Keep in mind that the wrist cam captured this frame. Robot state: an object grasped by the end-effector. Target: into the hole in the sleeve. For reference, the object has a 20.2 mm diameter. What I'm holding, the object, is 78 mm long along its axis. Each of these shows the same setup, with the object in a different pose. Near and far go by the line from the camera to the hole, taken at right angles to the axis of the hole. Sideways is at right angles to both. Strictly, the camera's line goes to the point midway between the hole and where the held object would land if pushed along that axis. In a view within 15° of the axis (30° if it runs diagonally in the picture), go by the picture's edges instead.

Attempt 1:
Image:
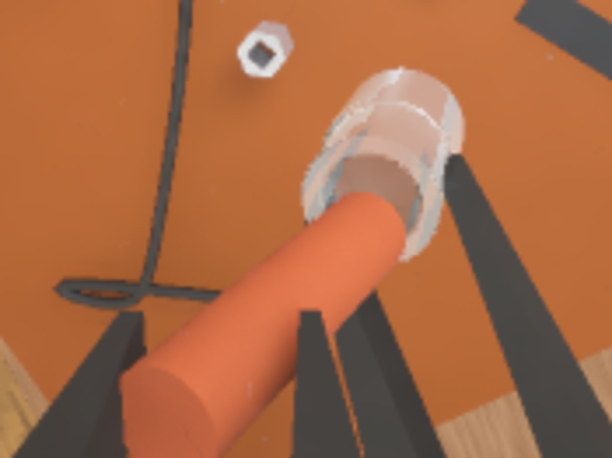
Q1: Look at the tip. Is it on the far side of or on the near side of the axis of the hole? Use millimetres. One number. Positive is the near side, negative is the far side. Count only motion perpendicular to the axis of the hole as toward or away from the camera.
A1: -5

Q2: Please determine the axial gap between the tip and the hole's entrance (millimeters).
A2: 4 mm

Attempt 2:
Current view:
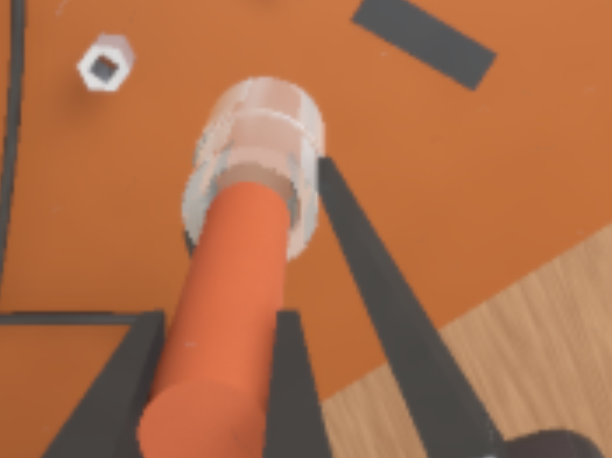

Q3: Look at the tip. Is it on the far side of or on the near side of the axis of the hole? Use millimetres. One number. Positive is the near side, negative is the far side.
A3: 0

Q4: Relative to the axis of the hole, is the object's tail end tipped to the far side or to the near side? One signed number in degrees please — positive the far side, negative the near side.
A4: 0

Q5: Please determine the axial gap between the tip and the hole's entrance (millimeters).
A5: 6 mm

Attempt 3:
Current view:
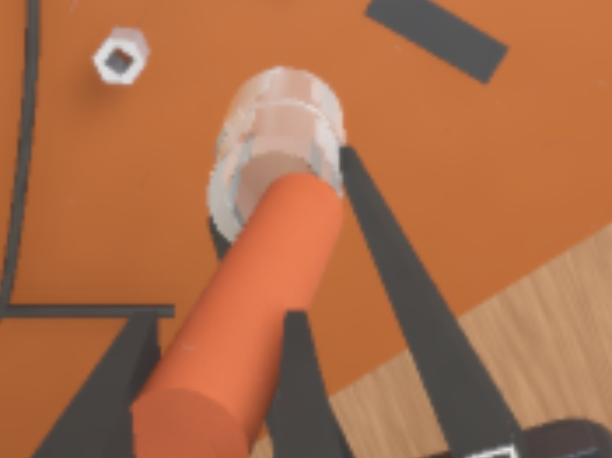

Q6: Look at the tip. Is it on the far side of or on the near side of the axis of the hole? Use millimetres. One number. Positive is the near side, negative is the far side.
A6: 1

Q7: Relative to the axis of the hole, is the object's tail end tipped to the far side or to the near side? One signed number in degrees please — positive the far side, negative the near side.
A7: 4

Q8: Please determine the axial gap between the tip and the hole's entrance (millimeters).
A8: 10 mm

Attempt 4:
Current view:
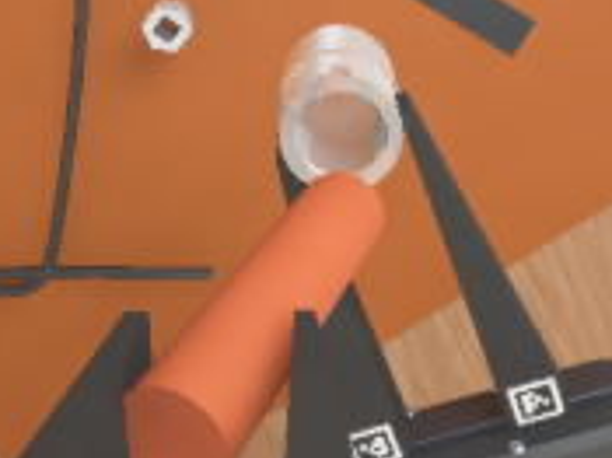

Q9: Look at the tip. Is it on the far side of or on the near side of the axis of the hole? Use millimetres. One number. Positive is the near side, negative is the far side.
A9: -7

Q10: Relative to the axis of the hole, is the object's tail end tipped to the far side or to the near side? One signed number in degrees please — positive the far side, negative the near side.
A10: 4

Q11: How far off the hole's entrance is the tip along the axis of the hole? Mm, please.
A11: Can't tell exactly from this far: roughly 21 to 46 mm. A closer look would settle it.

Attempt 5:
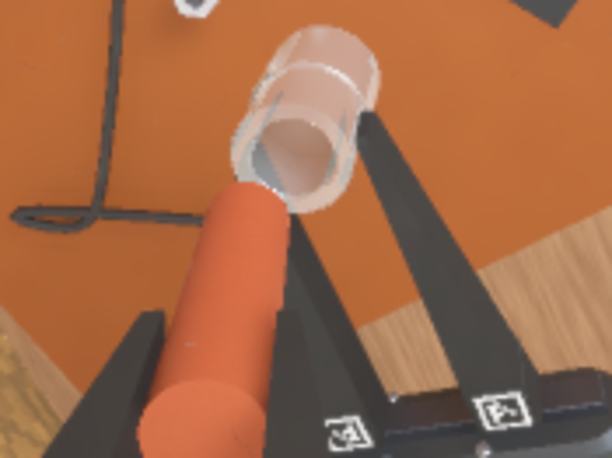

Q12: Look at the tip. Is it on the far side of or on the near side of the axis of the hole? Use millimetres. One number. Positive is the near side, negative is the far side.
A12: -4

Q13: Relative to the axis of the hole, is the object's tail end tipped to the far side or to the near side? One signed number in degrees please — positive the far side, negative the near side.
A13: -10

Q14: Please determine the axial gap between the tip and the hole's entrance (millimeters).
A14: 29 mm

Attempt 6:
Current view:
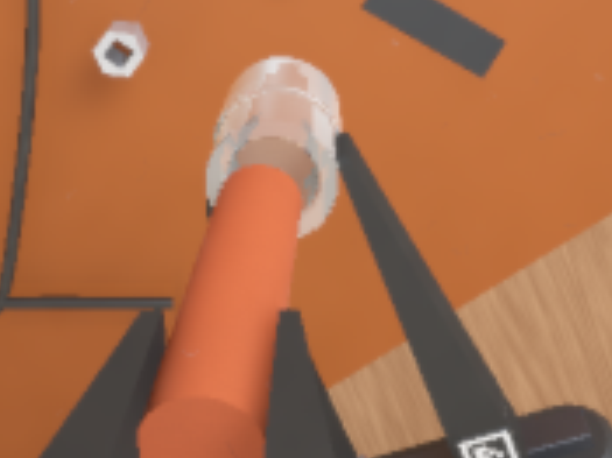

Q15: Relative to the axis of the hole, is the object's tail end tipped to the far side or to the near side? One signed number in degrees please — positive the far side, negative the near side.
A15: 6

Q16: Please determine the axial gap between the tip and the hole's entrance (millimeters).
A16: 12 mm

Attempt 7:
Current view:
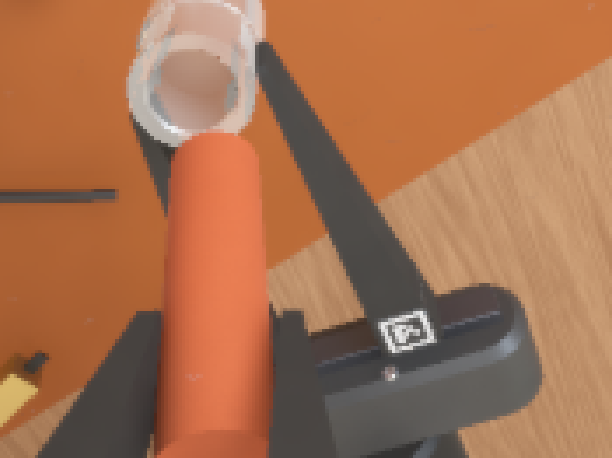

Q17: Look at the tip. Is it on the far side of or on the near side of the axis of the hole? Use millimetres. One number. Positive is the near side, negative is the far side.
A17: -3

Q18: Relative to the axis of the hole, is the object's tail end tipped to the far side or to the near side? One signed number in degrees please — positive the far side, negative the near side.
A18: 8

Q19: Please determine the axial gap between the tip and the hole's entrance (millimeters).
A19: 31 mm

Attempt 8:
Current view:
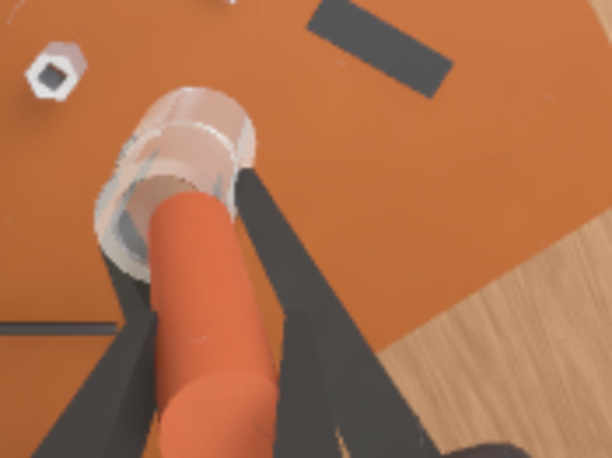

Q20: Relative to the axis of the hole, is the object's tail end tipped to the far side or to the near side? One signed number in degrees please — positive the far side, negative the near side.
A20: -6

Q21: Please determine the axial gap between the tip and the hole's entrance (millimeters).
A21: 5 mm
